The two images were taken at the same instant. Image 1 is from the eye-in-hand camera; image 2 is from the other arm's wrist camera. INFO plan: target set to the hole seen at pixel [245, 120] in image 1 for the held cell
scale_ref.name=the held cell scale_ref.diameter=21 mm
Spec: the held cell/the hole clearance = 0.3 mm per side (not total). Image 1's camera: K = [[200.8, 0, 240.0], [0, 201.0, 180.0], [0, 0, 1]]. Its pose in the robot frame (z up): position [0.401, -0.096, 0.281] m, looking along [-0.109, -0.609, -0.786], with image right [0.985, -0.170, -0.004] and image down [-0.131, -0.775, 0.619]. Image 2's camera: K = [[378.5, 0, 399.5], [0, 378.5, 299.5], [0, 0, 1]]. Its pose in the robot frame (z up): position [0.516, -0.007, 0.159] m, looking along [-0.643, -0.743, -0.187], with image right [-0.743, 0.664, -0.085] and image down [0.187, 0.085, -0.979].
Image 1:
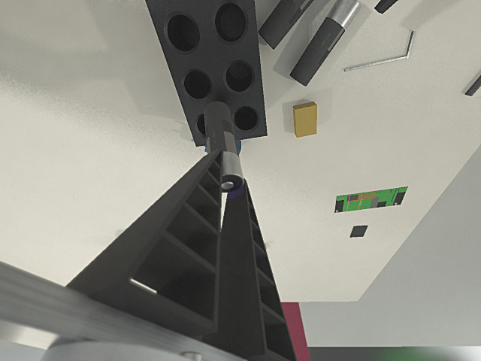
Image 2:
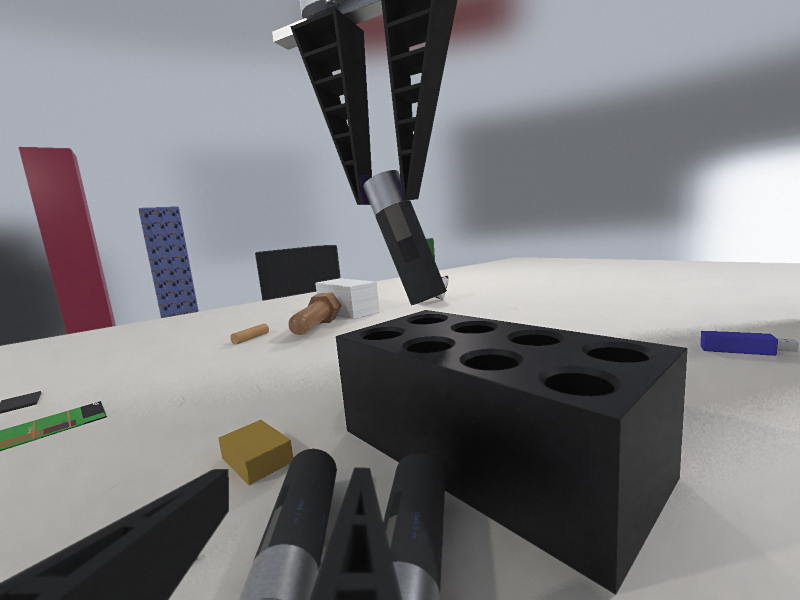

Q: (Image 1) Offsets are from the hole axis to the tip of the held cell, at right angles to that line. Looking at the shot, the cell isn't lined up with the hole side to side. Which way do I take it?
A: Right
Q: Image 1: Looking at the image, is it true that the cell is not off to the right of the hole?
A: Yes
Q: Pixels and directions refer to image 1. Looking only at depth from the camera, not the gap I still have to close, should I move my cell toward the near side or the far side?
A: Toward the far side.
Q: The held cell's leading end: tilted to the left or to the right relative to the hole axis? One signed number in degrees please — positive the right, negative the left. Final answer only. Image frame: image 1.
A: -11
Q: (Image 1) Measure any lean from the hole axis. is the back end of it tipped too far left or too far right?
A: right
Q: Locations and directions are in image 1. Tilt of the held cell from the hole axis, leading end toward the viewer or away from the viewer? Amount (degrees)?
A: toward, 17°
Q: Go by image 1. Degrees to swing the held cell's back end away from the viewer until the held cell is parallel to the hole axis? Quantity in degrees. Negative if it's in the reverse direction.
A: -17
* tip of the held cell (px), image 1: (216, 112)
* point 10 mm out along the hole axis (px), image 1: (246, 124)
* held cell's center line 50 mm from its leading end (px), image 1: (223, 159)
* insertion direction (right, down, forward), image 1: [0.00, -0.62, 0.79]
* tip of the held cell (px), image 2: (429, 298)
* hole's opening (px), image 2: (382, 333)
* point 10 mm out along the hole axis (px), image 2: (380, 315)
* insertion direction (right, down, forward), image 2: [0.08, 0.98, 0.19]
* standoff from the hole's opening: 17 mm
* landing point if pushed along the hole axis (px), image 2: (431, 328)
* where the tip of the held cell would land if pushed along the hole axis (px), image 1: (218, 105)
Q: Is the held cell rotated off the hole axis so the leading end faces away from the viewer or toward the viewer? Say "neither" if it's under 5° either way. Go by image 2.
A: toward
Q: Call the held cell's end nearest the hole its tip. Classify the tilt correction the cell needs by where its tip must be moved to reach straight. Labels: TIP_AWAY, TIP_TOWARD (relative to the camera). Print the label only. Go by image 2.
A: TIP_AWAY
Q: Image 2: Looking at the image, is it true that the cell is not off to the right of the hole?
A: No
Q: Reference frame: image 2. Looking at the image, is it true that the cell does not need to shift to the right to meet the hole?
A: Yes
